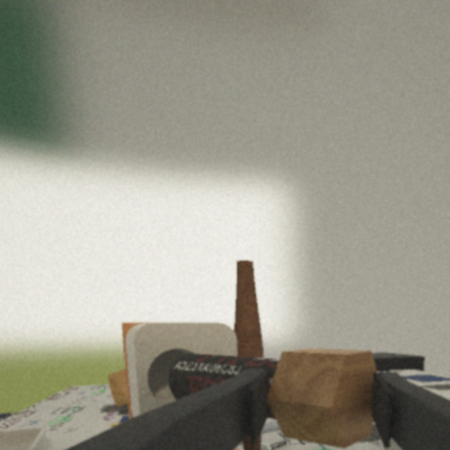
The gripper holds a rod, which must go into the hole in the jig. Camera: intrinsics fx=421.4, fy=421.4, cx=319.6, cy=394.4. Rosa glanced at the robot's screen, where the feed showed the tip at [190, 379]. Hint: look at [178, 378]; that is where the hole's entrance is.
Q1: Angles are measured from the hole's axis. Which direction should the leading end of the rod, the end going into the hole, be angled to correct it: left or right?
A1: right
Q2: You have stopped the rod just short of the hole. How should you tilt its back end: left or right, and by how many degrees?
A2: Left, 26°
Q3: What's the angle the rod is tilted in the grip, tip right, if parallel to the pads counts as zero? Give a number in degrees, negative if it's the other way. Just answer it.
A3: -57
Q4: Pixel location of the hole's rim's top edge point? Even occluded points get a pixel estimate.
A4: [177, 348]
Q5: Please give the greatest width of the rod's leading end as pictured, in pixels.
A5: 52 px
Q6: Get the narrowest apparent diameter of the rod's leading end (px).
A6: 42 px
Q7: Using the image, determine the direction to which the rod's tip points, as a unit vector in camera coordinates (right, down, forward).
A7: [-0.84, -0.09, 0.54]
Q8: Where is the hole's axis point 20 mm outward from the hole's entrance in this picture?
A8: [187, 381]
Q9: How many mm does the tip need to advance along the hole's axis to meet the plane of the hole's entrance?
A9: Hard to tell when looking along the axis: about 0 to 12 mm. A side view would help.
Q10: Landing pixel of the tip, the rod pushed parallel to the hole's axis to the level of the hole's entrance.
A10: [187, 378]
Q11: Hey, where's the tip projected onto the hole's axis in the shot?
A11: [182, 379]
